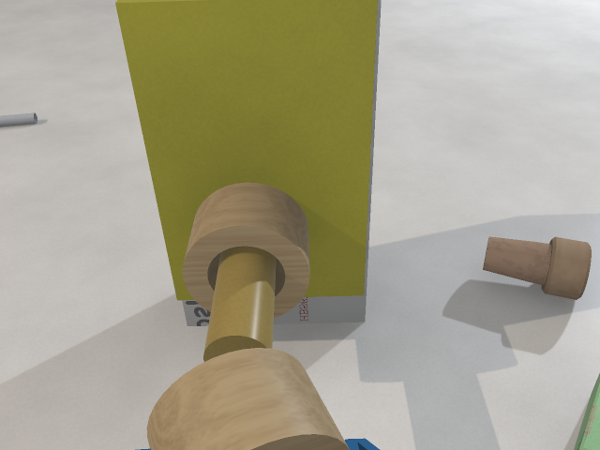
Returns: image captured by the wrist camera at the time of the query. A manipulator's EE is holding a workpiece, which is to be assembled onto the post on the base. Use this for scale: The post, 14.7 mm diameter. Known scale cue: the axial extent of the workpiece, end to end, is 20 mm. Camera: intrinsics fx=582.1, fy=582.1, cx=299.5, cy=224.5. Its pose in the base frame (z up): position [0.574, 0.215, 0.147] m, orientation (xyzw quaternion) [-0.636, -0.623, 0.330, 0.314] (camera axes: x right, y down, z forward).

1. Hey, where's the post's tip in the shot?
(237, 359)
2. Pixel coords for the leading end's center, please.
(230, 408)
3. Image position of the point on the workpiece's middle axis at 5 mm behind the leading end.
(239, 429)
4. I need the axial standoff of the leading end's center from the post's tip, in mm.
14.6 mm
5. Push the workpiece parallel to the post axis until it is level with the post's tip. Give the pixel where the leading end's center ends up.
(237, 351)
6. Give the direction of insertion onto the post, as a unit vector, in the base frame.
[-1.00, 0.00, 0.00]
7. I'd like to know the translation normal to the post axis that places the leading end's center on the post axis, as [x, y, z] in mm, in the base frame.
[0.0, -0.1, -2.5]
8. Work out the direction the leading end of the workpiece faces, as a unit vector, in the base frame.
[-0.92, -0.39, 0.02]
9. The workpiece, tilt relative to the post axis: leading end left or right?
Left
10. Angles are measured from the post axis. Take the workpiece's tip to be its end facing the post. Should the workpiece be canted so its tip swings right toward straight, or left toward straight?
Right
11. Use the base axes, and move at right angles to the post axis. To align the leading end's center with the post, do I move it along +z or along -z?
-z
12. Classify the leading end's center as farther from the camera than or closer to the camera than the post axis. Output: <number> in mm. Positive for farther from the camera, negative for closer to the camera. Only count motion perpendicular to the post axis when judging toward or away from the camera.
-2.5
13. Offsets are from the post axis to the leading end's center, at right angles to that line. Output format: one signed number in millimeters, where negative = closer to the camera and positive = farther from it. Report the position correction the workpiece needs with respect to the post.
2.5
